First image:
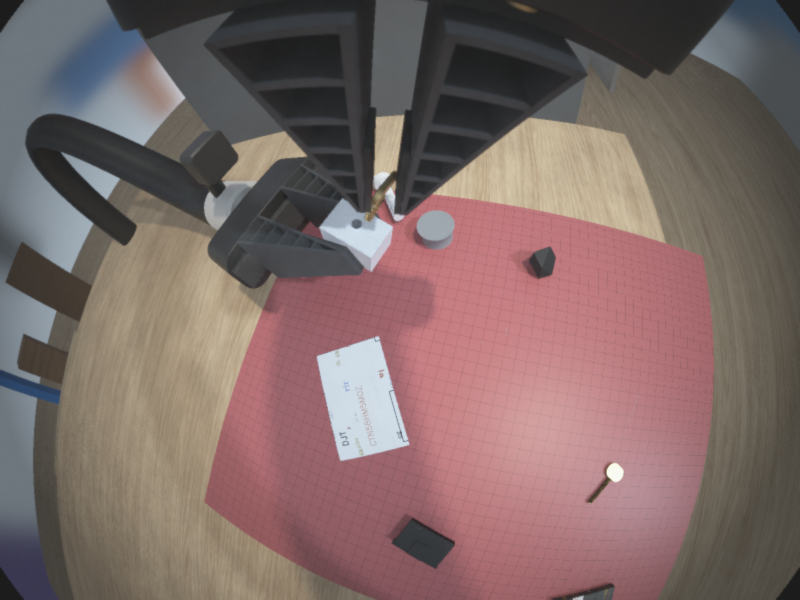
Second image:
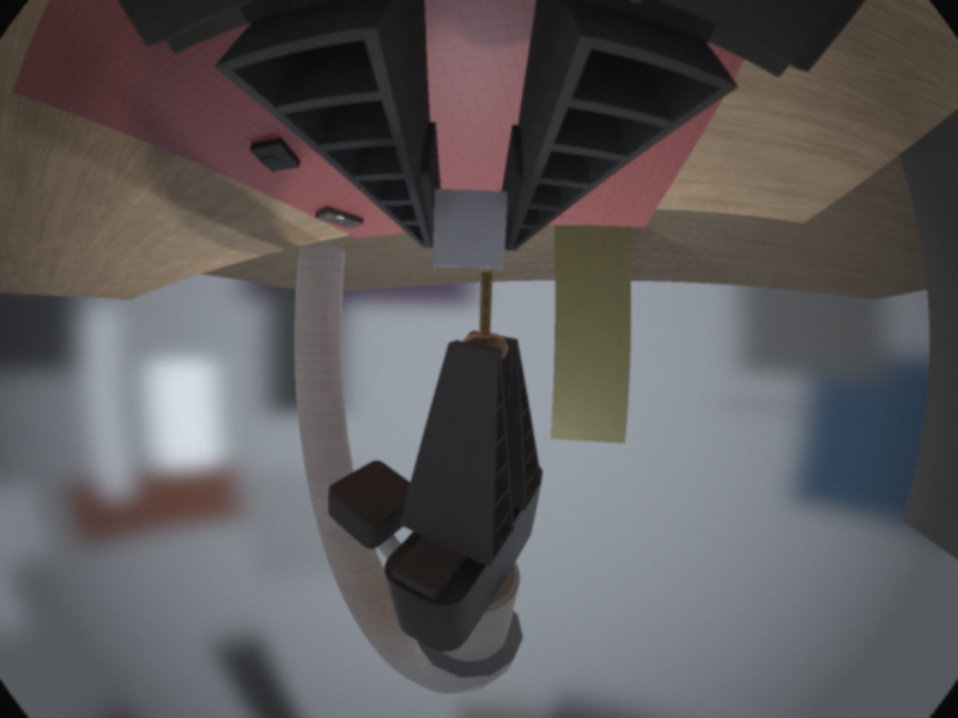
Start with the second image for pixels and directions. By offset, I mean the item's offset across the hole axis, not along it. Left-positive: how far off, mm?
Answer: -4.3 mm
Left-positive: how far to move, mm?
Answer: 4.3 mm
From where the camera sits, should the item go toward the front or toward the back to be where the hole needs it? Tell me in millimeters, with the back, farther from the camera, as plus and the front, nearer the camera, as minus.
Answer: -3.6 mm
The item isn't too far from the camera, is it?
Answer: Yes, it is.
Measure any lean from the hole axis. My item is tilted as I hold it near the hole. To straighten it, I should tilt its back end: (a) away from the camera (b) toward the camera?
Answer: b
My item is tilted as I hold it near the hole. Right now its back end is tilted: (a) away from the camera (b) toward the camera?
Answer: a
